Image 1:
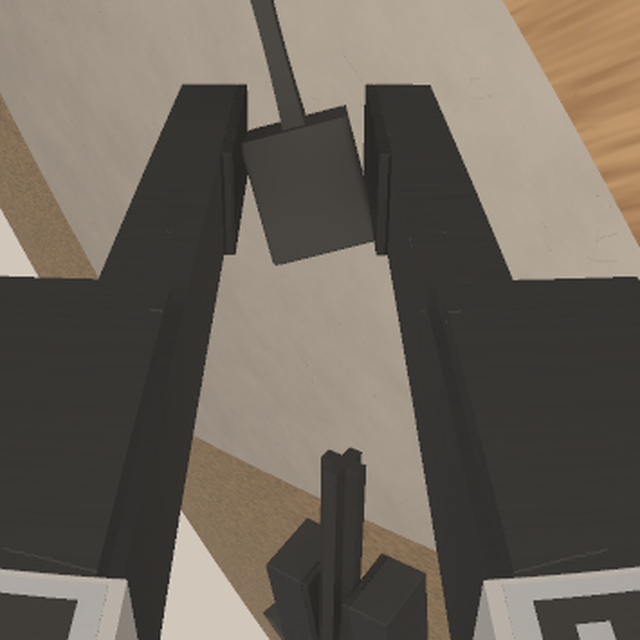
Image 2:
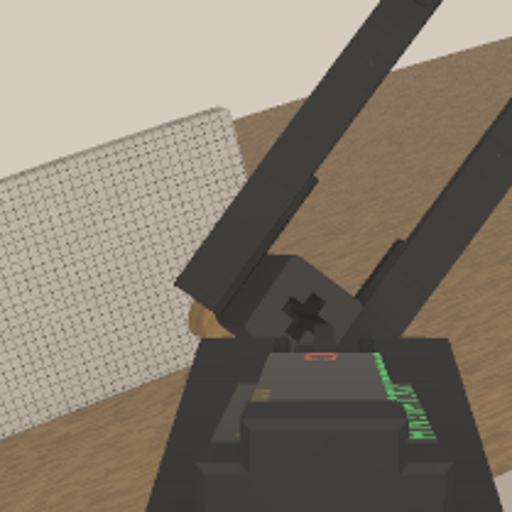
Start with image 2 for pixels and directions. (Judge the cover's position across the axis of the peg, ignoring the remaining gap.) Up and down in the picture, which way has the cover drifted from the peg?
Up
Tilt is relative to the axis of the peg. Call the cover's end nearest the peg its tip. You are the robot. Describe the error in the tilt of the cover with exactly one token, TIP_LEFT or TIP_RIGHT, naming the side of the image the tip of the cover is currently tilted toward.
TIP_RIGHT
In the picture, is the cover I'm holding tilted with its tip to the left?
No
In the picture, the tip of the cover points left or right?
right
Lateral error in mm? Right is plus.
-3.4 mm
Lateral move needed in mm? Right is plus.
3.4 mm
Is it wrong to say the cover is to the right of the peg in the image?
Yes
